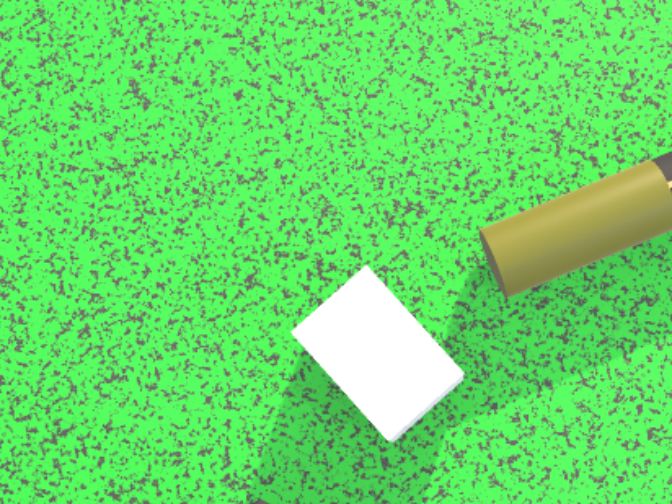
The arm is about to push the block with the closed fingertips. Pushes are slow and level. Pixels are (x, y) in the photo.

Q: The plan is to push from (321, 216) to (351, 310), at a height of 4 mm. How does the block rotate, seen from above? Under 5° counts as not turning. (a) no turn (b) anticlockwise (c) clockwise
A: a
